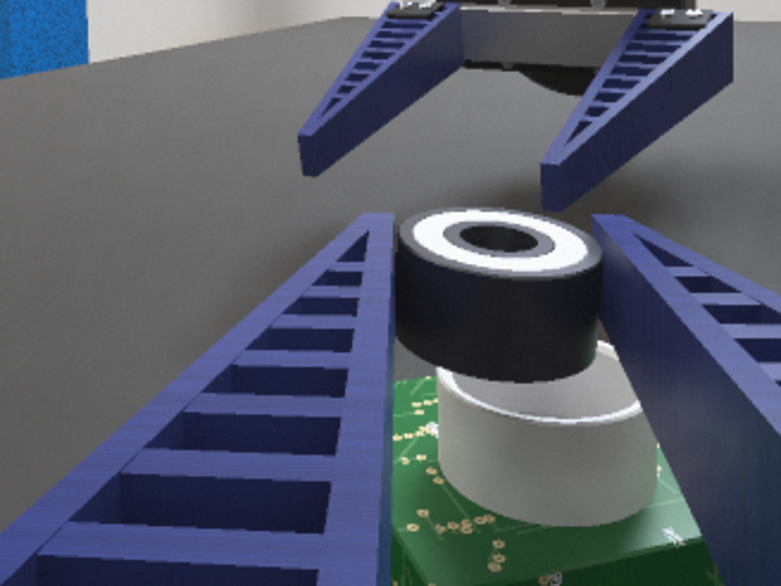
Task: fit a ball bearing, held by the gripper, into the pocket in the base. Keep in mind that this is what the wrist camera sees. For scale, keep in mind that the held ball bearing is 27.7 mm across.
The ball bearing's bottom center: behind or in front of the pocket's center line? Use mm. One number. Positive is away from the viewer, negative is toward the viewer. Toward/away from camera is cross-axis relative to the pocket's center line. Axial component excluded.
-16

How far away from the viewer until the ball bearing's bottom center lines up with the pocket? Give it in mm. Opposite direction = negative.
16

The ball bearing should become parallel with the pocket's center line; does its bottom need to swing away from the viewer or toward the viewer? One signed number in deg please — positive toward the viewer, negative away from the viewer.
2

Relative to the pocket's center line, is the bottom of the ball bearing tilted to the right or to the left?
Left

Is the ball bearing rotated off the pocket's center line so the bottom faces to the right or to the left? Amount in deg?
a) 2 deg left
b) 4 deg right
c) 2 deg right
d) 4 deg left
d

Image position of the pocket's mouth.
(544,371)

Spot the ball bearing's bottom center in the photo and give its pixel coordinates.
(492,333)

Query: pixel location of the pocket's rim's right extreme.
(640,378)

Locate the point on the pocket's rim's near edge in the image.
(547,414)

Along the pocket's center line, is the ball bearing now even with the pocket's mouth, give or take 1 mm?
No

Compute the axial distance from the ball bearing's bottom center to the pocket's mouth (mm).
12 mm

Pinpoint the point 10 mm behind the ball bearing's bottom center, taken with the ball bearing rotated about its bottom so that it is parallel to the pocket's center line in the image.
(491,262)

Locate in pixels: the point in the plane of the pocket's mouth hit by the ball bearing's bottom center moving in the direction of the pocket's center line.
(493,415)

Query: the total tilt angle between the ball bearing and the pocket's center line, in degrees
4 deg
